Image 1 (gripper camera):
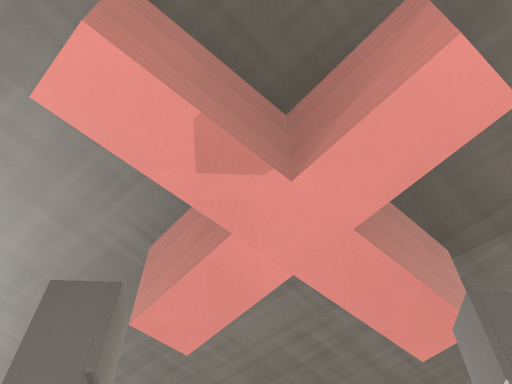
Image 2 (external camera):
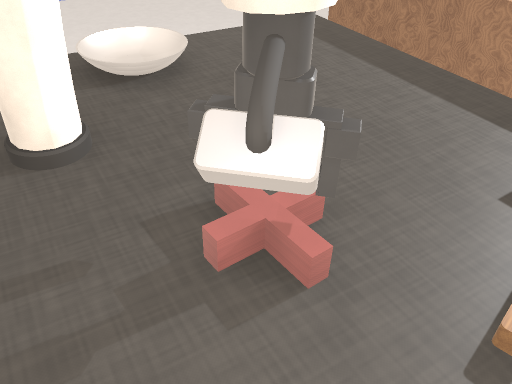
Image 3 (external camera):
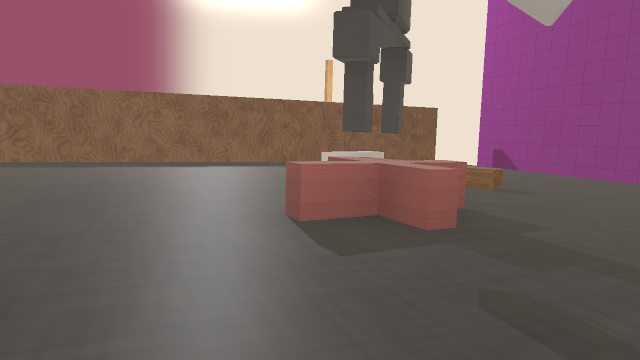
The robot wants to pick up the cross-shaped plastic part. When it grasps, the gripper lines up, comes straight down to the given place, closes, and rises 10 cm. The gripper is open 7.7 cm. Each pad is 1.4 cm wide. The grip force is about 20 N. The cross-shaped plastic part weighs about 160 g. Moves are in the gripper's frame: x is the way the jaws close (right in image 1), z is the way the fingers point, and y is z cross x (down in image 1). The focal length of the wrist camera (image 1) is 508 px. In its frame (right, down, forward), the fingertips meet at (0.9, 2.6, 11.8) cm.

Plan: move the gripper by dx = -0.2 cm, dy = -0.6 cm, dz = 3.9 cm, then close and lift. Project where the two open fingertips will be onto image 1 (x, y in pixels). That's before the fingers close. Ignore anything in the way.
(144, 183) and (412, 191)

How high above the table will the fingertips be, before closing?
1.5 cm

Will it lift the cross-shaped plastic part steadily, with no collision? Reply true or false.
true
